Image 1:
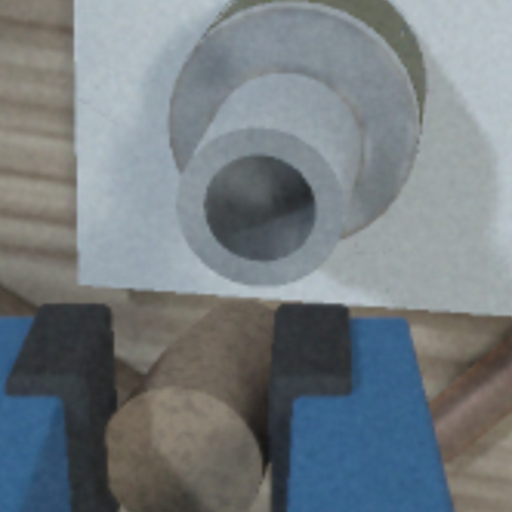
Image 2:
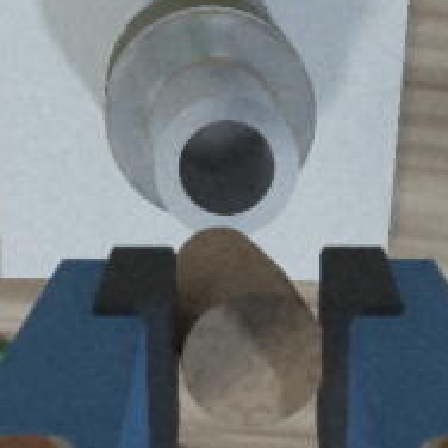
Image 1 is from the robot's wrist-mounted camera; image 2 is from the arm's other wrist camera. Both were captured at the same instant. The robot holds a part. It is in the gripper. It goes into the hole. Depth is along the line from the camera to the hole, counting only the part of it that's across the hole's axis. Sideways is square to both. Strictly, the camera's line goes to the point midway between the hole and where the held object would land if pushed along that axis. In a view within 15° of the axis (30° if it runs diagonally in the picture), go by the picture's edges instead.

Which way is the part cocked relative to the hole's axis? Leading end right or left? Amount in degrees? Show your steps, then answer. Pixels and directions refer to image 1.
Leading end at [245, 346]
20 mm back along its center line: [196, 434]
If it were straight, that would be at [212, 440]
The difference has a component of 16.6 px left
At about 11.7 px/mm, that's 16.6 / 11.7 = 1.4 mm
Its rear end leans asin(1.4 / 20) = 4° that way, so its leading end points right
Answer: 4° right

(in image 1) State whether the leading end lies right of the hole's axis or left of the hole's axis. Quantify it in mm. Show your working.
Leading end at [245, 346], hole at [260, 208]
Gap along the axis ≈ 43.0 mm
Pushed straight in, it lands at [295, 205]
Its miss has a component of 31.3 px right
Scale that way ≈ 8.26 px/mm
Offset = 31.3 / 8.26 = 3.8 mm
Answer: 3.8 mm right

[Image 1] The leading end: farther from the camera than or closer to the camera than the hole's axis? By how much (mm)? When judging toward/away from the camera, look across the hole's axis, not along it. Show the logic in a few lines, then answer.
Image 1: leading end at [245, 346], hole at [260, 208]
Image 2: leading end at [217, 269], hole at [226, 168]
Let g be the gap along the axis, d the offset away from image 1's camera, and s the offset to the right in image 1
s ≈ 3.8 mm
In image 1 it looks 13.0 mm out along the axis: 0.35 g + 0.94 d - 0.03 s = 13.0
In image 2 it looks 10.1 mm out along the axis: 0.25 g - 0.77 d - 0.58 s = 10.1
Solving: g = 42.9 mm, d = -2.0 mm
Answer: 2.0 mm closer
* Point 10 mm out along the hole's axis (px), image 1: [248, 236]
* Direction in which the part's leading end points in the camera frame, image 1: [0.16, -0.34, 0.93]
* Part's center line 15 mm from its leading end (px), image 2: [238, 319]
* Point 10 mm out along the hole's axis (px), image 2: [232, 186]
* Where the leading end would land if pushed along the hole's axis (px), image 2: [196, 173]
